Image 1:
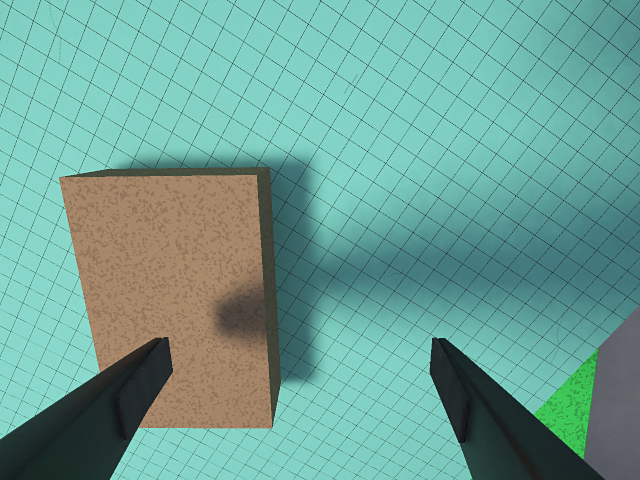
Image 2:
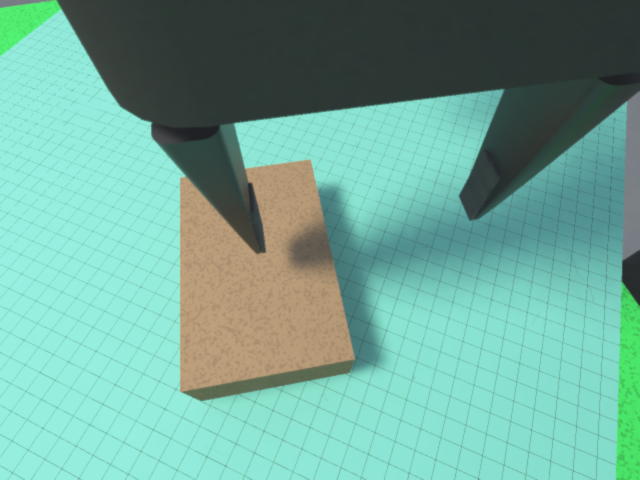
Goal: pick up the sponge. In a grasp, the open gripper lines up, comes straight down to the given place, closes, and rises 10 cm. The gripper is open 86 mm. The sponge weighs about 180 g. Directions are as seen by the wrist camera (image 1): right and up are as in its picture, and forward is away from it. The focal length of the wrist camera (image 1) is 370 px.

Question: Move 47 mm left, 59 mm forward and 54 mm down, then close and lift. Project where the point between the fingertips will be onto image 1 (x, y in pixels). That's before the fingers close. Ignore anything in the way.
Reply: (209, 427)

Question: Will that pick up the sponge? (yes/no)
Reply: no
